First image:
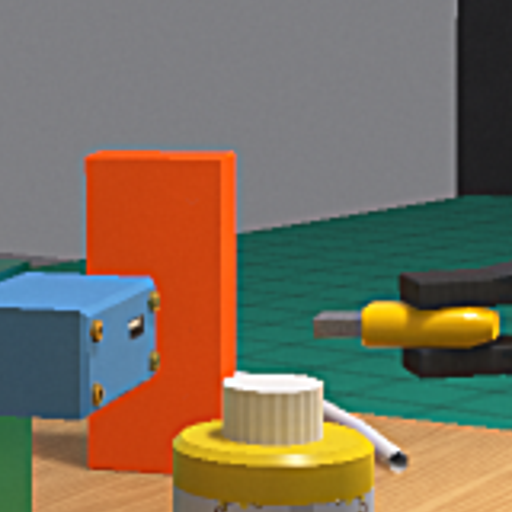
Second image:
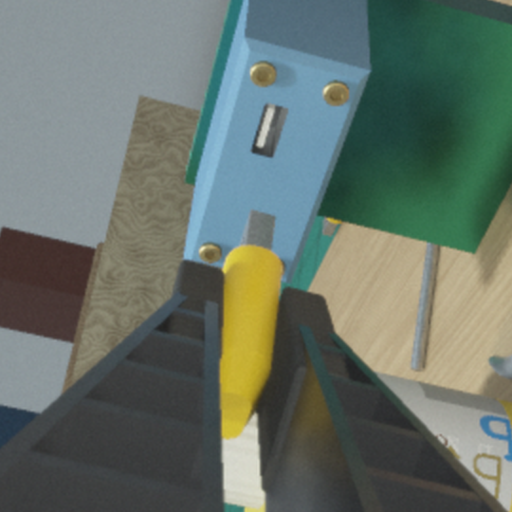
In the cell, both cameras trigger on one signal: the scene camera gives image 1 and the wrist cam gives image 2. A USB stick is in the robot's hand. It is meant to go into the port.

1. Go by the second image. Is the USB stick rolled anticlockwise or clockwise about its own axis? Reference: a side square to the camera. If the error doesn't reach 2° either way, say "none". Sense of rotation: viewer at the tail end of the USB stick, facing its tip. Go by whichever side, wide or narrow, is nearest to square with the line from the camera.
Clockwise
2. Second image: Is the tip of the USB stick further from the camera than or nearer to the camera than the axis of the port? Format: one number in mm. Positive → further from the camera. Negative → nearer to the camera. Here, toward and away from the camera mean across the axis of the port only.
-6
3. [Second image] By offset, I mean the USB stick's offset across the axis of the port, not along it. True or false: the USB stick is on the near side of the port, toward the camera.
True
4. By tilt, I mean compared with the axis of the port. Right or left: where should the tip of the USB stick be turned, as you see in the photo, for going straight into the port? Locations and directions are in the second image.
left
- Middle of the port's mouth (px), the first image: [136, 327]
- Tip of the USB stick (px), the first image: [318, 324]
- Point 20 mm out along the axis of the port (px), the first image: [214, 331]
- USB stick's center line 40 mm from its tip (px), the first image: [486, 325]
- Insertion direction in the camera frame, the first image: [-0.91, -0.02, 0.40]
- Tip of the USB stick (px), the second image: [254, 238]
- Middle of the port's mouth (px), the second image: [269, 131]
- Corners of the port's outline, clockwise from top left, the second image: [265, 102], [289, 108], [273, 158], [249, 152]
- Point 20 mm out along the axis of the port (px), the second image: [264, 186]
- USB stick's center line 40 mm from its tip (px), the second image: [229, 405]
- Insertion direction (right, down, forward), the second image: [0.04, -0.69, 0.73]
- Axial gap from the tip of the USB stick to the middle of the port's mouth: 44 mm
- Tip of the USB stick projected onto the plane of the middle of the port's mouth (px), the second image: [266, 105]
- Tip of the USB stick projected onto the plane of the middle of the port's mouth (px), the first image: [142, 315]
